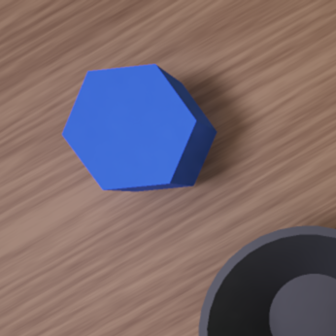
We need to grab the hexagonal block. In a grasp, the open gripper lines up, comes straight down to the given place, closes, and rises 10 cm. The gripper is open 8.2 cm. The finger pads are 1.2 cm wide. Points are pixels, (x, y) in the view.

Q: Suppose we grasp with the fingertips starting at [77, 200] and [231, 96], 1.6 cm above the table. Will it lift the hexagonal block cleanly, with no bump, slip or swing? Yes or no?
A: Yes
